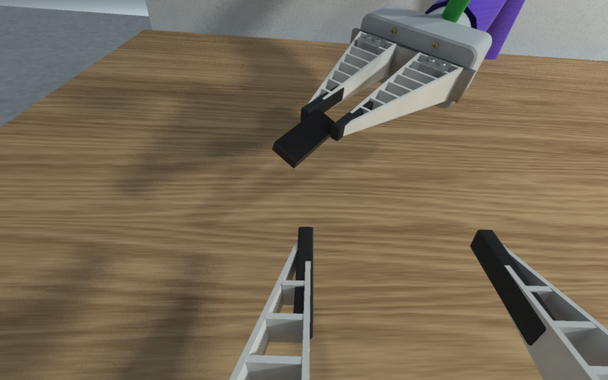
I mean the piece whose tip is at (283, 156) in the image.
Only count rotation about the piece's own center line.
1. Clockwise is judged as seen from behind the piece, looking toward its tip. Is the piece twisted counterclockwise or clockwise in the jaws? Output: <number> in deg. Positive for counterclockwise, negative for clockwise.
17
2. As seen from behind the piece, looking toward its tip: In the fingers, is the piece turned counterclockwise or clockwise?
counterclockwise
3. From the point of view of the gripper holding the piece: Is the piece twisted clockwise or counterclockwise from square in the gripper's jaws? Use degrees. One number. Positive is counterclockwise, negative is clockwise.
17
